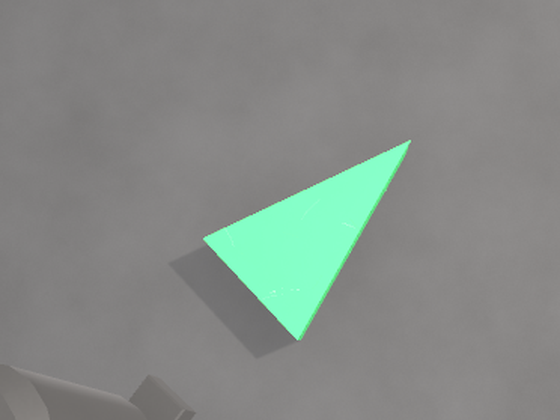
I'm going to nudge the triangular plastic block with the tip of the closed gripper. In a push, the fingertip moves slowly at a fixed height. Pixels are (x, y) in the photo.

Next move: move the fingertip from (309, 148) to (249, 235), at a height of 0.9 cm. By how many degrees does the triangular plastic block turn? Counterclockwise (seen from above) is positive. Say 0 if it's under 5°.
12
